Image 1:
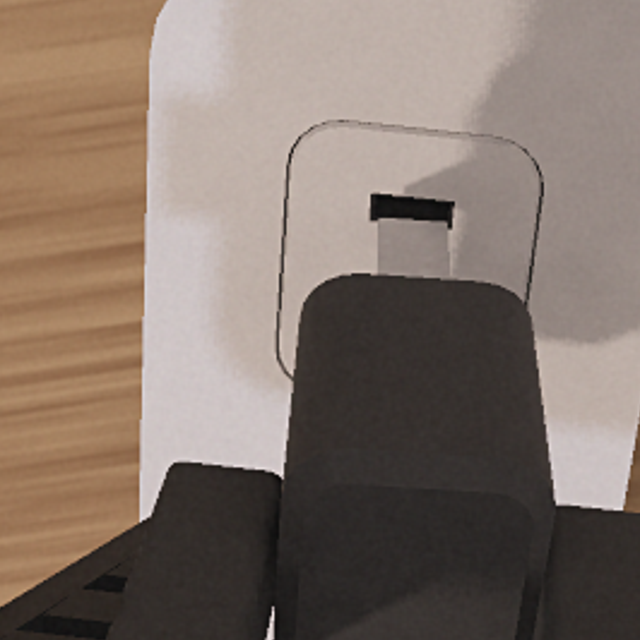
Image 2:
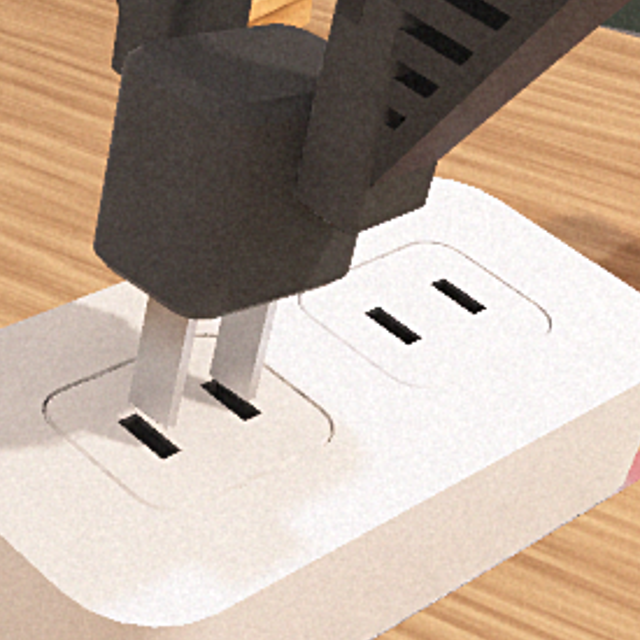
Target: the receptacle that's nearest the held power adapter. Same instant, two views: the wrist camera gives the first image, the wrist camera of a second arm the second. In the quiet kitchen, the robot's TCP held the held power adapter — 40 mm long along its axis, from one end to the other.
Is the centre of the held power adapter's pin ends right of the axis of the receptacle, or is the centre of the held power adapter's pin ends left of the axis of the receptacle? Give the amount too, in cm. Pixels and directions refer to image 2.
Left, 0.02 cm
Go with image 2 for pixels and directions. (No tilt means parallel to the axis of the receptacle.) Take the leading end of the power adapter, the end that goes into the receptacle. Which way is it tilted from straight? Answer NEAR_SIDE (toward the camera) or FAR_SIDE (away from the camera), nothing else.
NEAR_SIDE
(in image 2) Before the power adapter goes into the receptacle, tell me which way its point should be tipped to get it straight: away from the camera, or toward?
Away
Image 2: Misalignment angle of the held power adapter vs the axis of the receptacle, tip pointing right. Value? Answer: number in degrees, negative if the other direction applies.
-1
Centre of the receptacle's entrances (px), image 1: (405, 271)
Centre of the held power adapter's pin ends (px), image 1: (406, 281)
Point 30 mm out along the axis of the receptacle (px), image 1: (379, 456)
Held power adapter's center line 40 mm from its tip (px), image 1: (407, 611)
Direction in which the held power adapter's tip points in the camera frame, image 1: [0.00, -0.49, 0.87]
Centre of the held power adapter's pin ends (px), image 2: (192, 402)
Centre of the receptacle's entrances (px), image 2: (190, 417)
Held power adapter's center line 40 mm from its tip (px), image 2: (265, 62)
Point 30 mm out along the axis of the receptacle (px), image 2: (236, 190)
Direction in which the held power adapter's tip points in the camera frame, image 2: [-0.19, 0.80, 0.57]
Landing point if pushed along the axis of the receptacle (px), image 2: (189, 416)
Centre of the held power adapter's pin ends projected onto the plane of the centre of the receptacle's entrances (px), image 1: (407, 271)
